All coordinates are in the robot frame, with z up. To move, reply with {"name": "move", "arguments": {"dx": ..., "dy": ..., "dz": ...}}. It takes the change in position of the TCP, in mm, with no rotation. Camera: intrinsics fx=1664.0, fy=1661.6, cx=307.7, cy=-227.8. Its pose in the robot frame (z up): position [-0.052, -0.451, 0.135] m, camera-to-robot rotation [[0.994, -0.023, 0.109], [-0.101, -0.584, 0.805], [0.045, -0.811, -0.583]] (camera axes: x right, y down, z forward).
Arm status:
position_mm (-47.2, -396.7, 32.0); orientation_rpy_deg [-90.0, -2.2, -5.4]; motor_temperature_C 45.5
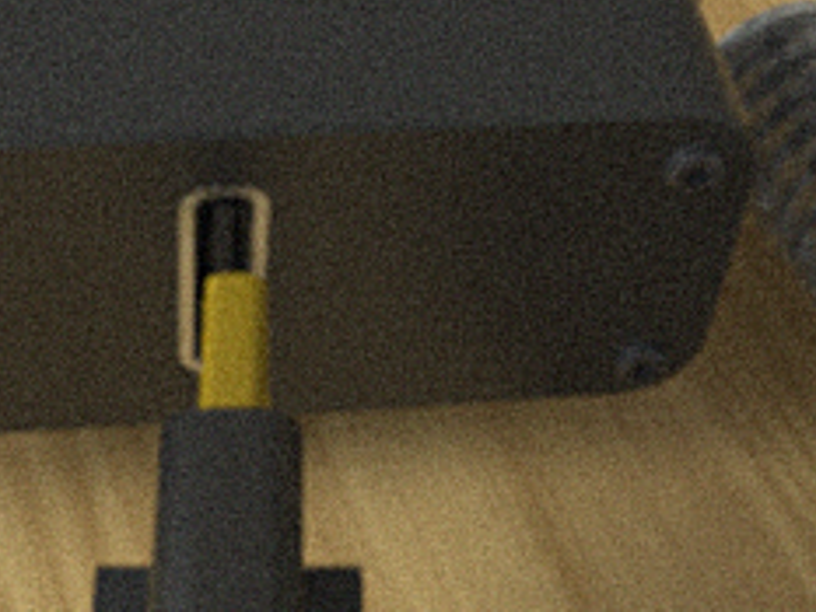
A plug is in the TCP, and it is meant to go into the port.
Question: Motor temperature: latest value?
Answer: 45.5 C
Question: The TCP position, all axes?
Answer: (-47.2, -396.7, 32.0)
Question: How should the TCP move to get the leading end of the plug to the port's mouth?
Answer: {"name": "move", "arguments": {"dx": -0.8, "dy": 6.4, "dz": 0.2}}
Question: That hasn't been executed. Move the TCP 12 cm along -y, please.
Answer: {"name": "move", "arguments": {"dx": 0.0, "dy": -120.0, "dz": 0.0}}
